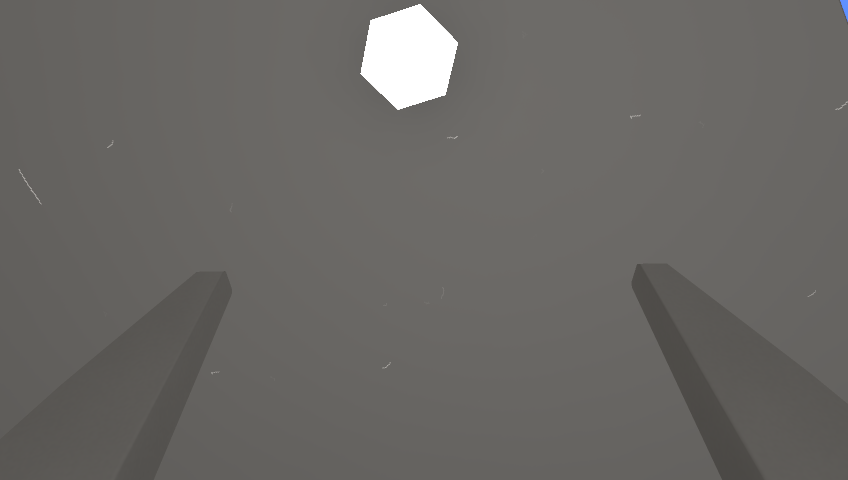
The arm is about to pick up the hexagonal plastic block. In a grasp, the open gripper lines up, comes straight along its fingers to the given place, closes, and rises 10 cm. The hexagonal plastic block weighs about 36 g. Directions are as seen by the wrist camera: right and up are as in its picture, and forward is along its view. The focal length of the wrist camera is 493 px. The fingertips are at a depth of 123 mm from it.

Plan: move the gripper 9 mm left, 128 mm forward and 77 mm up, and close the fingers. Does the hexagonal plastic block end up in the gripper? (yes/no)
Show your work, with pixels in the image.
Open fingertips: (311, 108) and (509, 104)
Their height above the table: 11 mm
Way in: clear.
The fingers overlap it by 12 mm from their tips.
They meet a corner or a slope.
That's too steep for friction to hold.
Answer: no
